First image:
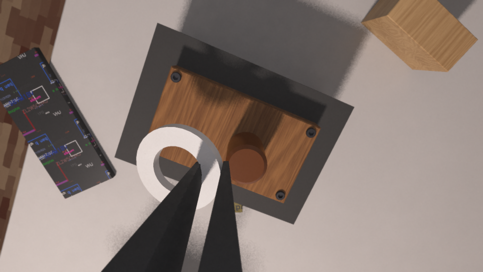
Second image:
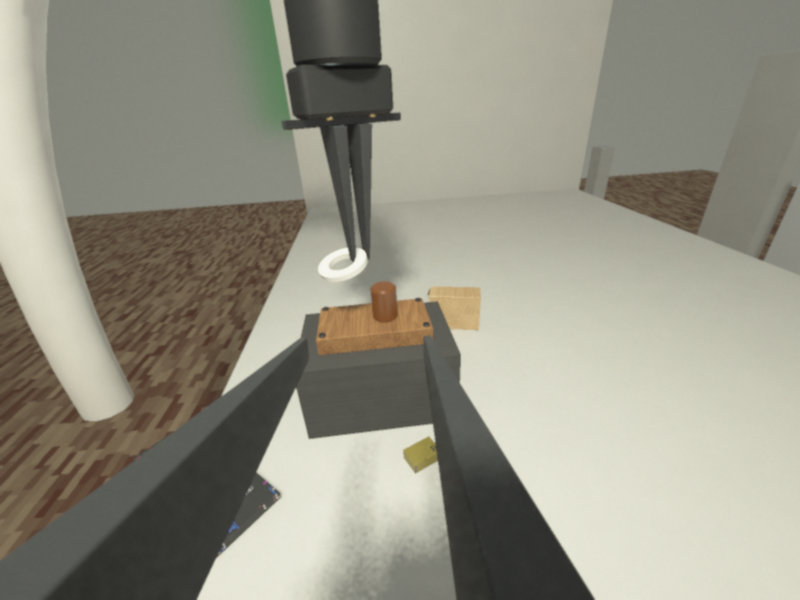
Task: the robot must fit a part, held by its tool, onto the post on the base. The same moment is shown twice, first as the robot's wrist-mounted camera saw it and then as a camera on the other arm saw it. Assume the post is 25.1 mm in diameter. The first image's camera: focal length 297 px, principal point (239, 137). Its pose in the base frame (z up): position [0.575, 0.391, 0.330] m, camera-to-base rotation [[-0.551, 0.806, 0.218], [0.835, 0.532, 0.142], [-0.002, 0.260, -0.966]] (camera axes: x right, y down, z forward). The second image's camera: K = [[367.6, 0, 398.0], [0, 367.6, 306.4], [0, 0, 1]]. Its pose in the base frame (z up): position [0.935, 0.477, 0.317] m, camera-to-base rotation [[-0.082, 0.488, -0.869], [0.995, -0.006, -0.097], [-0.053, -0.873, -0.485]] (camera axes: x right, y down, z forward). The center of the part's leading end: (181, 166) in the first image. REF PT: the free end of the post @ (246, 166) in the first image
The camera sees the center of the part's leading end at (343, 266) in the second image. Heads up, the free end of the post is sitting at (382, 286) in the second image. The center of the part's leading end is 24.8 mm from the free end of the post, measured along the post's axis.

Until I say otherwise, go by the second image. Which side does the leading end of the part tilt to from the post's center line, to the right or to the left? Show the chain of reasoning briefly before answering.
Leading end at (343, 266)
10 mm back along its center line: (340, 257)
If it were straight, that would be at (342, 256)
The difference has a component of 2.4 px to the left
At about 1.14 px/mm, that's 2.4 / 1.14 = 2.1 mm
Its tail end leans asin(2.1 / 10) = 12° that way, so its leading end points to the right
Answer: right

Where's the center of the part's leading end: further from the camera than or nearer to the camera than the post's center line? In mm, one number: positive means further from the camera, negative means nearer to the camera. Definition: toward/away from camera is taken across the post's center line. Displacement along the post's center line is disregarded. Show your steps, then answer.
The second image: leading end at (343, 266), post at (382, 286)
The first image: leading end at (181, 166), post at (246, 166)
Let g be the gap along the axis, d the offset away from the second image's camera, and s the offset to the right in the second image
s ≈ -33.7 mm
In the second image it looks 20.2 mm out along the axis: 0.9 g + 0.43 d + 0.02 s = 20.2
In the first image it looks -1.7 mm out along the axis: 0.35 g - 0.85 d + 0.39 s = -1.7
Solving: g = 24.8 mm, d = -3.3 mm
Answer: -3.3

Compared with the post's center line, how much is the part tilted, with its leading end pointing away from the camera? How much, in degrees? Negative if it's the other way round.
+10
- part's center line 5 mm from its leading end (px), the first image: (177, 170)
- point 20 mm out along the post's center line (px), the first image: (247, 179)
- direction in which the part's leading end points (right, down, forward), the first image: [0.27, -0.33, 0.90]
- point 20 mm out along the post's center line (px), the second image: (381, 266)
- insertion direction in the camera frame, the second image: [0.05, 0.87, 0.49]
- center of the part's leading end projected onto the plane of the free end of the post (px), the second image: (347, 291)
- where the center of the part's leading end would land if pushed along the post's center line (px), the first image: (190, 150)
